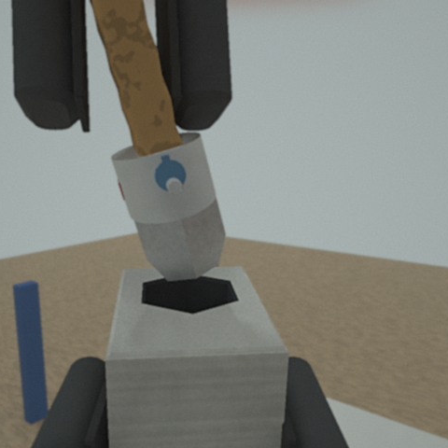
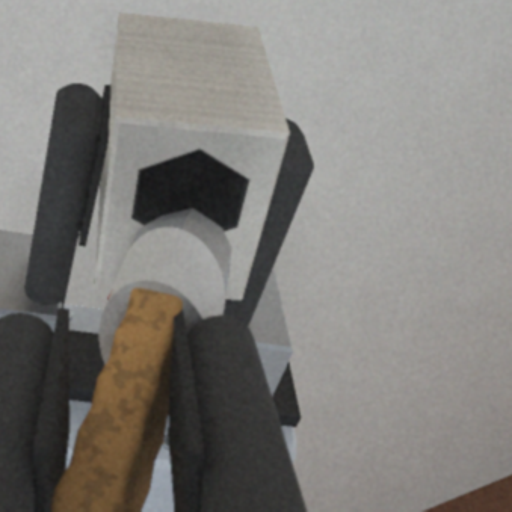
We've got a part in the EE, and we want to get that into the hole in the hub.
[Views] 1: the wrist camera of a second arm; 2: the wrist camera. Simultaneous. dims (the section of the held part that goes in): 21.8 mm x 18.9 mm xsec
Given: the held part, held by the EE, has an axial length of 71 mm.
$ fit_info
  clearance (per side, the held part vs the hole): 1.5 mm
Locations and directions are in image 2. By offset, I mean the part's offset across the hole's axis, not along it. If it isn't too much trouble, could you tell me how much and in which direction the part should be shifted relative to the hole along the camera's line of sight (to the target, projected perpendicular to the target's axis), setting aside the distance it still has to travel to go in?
3.3 mm toward the camera
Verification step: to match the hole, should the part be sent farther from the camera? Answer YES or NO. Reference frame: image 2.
NO
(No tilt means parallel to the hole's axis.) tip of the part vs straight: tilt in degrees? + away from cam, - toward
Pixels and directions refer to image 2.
+2°
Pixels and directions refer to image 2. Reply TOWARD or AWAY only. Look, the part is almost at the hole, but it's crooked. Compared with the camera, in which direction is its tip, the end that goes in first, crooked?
AWAY
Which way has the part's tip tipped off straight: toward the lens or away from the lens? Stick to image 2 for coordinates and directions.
Away from the lens, by 2°.
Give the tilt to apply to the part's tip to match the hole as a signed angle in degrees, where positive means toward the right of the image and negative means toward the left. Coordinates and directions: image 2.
-16°
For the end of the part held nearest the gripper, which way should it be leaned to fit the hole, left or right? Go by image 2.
right
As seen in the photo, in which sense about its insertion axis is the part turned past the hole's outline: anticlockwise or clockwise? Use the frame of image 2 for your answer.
anticlockwise
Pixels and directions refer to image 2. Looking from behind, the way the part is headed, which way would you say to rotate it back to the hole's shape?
Clockwise.
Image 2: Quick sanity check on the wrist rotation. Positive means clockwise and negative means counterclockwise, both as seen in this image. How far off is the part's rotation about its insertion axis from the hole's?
-5°
